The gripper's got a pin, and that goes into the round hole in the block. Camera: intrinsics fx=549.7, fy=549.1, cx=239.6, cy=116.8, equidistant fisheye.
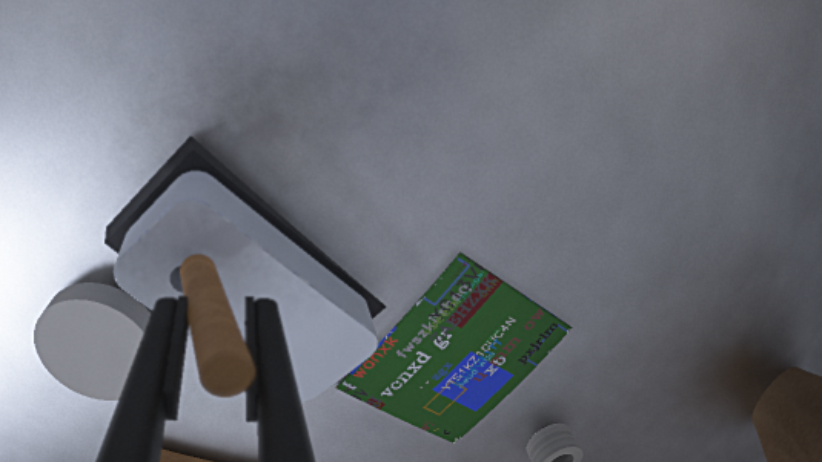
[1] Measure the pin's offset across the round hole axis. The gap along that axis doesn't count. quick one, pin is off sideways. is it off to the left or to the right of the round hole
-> to the right
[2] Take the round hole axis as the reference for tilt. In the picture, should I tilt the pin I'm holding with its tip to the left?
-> No
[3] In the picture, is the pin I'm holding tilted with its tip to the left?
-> Yes
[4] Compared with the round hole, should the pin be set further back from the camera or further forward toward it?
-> Further back
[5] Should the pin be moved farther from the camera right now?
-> Yes
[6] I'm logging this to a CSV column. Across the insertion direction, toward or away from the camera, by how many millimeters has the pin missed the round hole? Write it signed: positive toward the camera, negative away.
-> 6.9
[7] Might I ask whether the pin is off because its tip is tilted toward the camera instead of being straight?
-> No
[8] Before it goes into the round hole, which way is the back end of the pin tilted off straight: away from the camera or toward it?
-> The back end is tilted 15° toward the camera.
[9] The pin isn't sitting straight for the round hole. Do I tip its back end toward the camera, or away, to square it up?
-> Away
